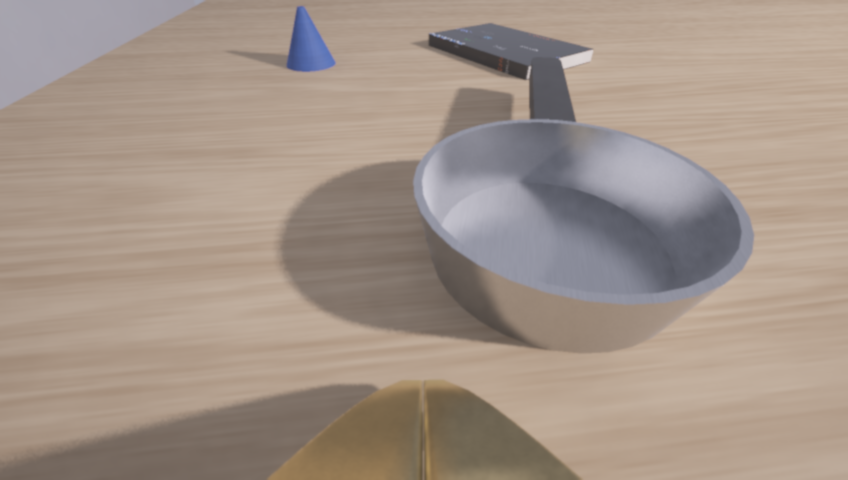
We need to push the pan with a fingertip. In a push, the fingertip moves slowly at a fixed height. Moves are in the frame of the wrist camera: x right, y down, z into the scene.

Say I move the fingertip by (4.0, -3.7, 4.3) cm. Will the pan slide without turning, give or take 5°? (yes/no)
yes

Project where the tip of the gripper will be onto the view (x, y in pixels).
(520, 255)

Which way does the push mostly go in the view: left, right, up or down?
up

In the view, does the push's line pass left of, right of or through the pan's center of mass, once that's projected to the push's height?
Through it
